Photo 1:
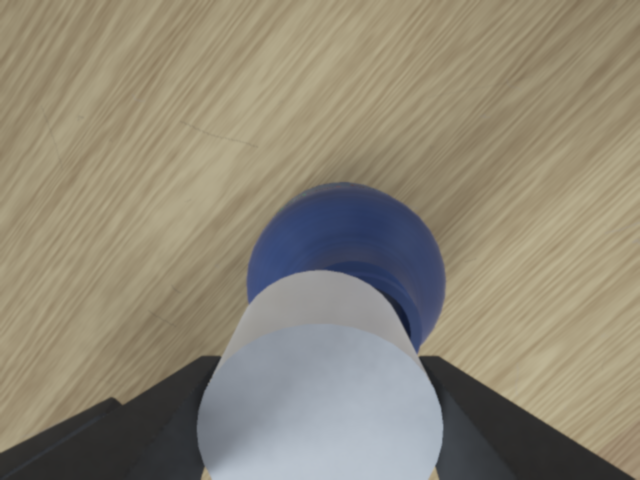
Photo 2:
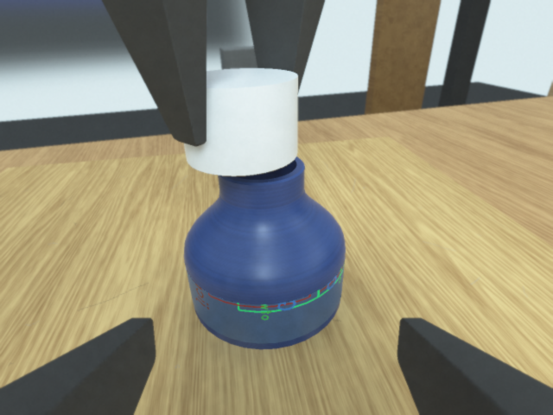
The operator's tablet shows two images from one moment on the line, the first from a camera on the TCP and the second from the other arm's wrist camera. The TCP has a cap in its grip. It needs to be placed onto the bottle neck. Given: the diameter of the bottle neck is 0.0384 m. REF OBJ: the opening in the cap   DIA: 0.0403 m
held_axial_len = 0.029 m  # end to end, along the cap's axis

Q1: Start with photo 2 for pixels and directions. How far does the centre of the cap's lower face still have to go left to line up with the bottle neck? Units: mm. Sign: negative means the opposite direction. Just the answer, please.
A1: -7.3
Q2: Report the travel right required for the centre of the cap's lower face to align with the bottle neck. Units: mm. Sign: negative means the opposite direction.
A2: 7.3
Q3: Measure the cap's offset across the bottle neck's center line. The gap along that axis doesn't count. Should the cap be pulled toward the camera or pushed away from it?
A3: pushed
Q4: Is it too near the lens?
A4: Yes
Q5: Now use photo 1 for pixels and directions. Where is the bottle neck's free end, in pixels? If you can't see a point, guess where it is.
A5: (355, 337)
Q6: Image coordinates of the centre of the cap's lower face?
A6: (319, 350)
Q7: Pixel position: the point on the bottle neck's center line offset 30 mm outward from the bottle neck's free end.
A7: (370, 409)
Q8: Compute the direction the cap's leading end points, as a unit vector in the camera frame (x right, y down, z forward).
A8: [0.00, -0.22, 0.98]
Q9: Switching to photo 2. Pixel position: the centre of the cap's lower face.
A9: (242, 153)
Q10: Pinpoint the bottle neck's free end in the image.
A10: (260, 164)
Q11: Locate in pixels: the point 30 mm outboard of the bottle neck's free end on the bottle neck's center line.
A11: (257, 93)
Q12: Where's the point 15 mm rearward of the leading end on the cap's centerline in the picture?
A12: (239, 116)
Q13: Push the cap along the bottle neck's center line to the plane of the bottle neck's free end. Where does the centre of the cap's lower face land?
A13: (244, 172)
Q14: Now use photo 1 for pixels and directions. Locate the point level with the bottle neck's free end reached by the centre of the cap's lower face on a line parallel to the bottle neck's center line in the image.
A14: (319, 335)
